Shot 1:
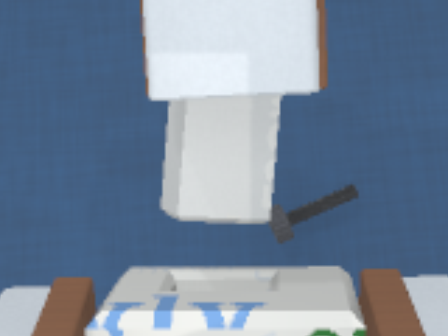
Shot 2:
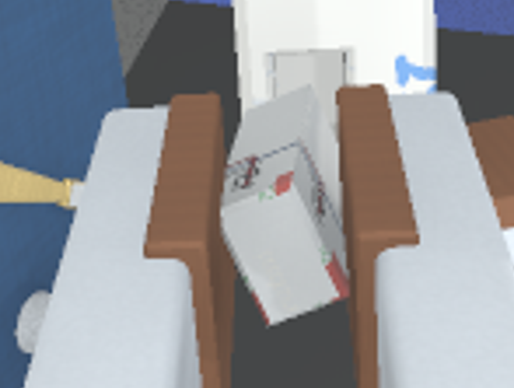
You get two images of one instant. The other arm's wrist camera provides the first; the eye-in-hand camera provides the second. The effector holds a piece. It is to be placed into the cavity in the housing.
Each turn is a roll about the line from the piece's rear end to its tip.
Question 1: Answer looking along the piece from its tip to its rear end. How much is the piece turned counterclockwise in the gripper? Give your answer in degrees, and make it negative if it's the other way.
-22
